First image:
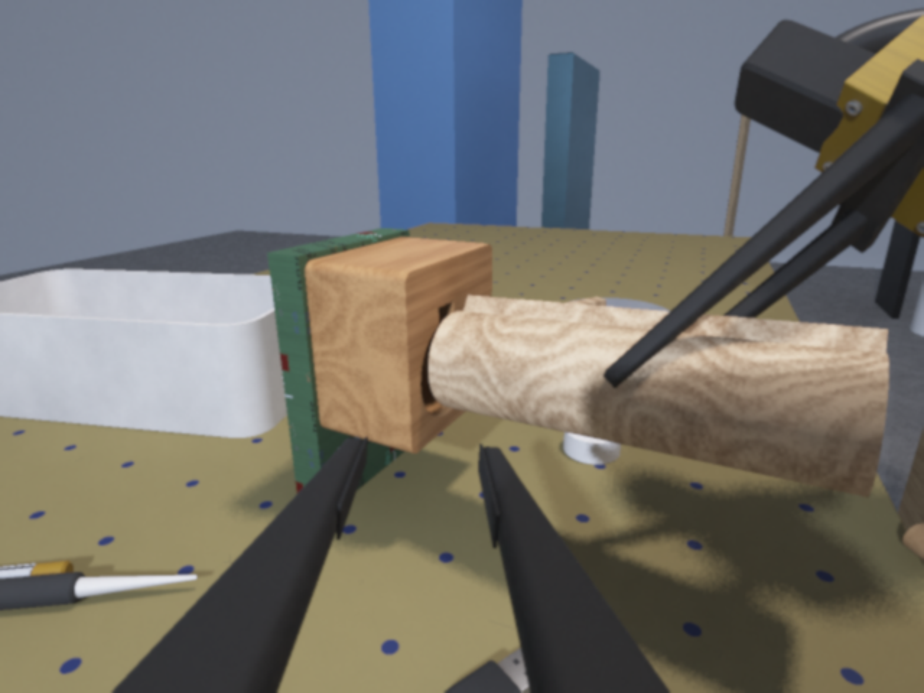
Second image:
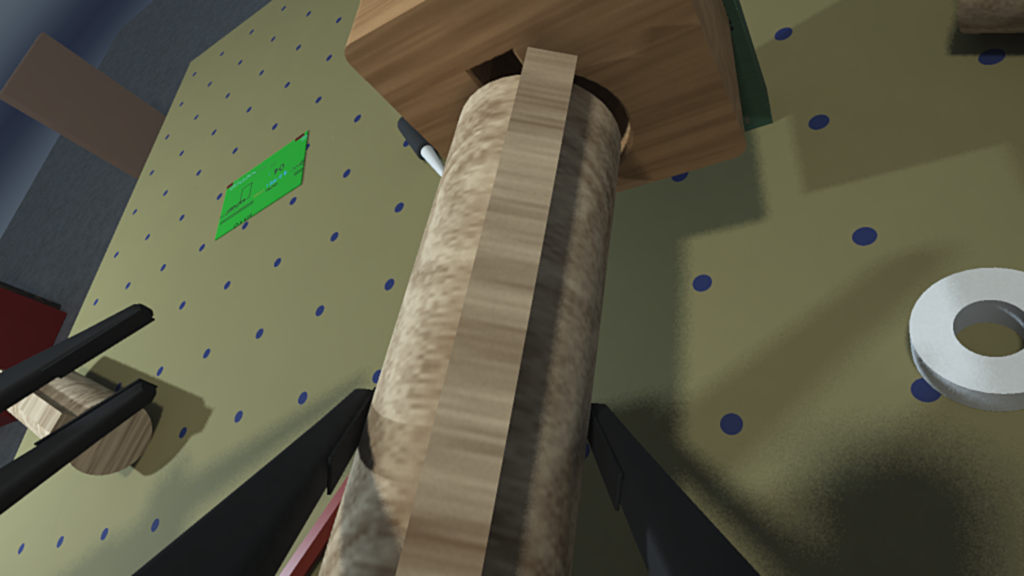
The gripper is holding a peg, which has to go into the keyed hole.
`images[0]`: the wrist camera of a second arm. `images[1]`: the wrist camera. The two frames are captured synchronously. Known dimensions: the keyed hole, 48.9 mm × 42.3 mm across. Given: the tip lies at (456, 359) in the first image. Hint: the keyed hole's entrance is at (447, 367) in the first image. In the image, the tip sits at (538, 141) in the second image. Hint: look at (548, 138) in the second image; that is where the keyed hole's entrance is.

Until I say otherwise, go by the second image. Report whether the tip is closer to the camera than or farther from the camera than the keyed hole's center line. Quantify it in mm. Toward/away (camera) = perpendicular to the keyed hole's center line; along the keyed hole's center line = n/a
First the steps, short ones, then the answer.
The second image: tip at (538, 141), keyed hole at (548, 138)
The first image: tip at (456, 359), keyed hole at (447, 367)
Let g be the gap along the axis, d the offset away from the second image's camera, and s the offset to the right in the second image
s ≈ -2.5 mm
In the second image it looks 0.8 mm out along the axis: 0.73 g + 0.68 d + 0.01 s = 0.8
In the first image it looks -4.1 mm across the axis (down is positive): 0.99 d + 0.13 s = -4.1
Solving: g = 4.7 mm, d = -3.8 mm
Answer: 3.8 mm closer
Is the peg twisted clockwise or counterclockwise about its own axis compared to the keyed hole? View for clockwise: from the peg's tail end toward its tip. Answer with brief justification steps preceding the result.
Across its tip, its midline runs from (459, 126) to (618, 155)
Matched to the keyed hole, that would run from (474, 161) to (613, 118)
So it's rolled about 36° clockwise
Answer: clockwise
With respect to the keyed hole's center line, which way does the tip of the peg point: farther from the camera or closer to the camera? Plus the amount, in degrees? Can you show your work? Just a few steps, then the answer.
If it were straight, the peg would be seen about 47° from end-on
It's seen about 47° from end-on
Its tail end leans 47 - 47 = 0°
Answer: 0 deg
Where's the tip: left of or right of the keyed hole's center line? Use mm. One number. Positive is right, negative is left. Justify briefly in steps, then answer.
Tip at (538, 141), keyed hole at (548, 138)
Gap along the axis ≈ 4.8 mm
Pushed straight in, it lands at (540, 127)
Its miss has a component of 9.7 px left
Scale that way ≈ 3.84 px/mm
Offset = 9.7 / 3.84 = 2.5 mm
Answer: -2.5
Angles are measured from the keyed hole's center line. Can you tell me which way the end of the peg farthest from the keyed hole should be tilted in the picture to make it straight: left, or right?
Right
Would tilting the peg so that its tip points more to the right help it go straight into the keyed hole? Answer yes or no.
no
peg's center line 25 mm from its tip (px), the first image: (509, 367)
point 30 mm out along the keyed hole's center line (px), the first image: (511, 380)
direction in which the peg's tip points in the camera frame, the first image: [-0.83, -0.11, 0.54]
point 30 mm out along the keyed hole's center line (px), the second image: (542, 232)
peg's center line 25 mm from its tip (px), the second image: (522, 219)
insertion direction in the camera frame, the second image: [0.08, -0.87, 0.48]
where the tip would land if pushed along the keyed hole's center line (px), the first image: (447, 357)
